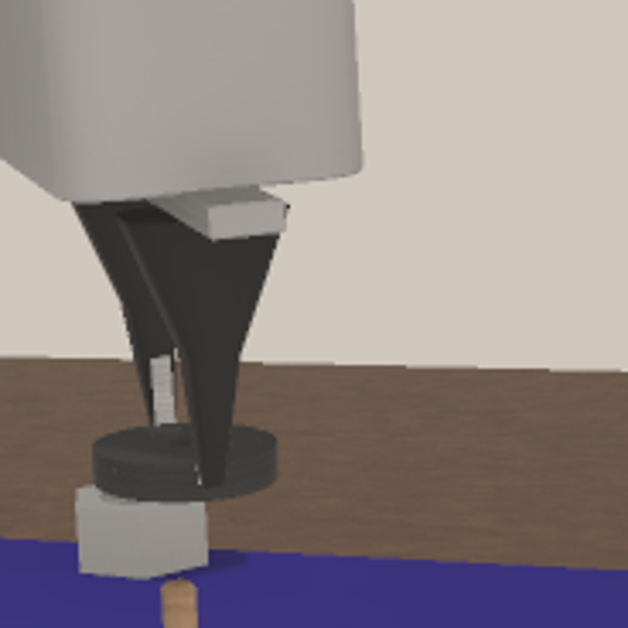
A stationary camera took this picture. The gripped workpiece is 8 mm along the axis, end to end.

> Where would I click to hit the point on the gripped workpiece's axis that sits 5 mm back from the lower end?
x=185, y=455
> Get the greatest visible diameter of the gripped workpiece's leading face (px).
184
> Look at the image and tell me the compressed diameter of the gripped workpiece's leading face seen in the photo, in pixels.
45
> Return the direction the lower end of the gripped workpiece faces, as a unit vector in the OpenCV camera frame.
[0.03, 0.98, 0.18]
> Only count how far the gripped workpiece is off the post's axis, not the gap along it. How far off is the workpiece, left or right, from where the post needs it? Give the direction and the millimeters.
3.0 mm right
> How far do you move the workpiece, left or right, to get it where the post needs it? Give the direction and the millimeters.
3.0 mm left
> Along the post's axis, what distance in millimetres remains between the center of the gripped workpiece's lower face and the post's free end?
21.7 mm
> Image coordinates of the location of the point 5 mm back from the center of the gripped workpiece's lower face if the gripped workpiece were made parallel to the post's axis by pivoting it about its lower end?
x=184, y=455
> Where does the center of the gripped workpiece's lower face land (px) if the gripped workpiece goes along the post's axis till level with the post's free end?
x=192, y=582
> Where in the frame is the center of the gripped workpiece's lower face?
x=185, y=479
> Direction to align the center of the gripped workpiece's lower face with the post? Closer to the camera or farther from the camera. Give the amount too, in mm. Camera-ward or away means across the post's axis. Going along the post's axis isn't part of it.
Can't tell exactly from this view: probably between 2.0 mm closer and 9.0 mm farther. A closer look or another angle would help.
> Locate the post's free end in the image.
x=177, y=582
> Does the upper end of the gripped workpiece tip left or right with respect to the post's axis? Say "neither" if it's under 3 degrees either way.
neither
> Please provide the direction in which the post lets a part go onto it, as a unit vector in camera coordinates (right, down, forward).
[0.05, 0.98, 0.19]
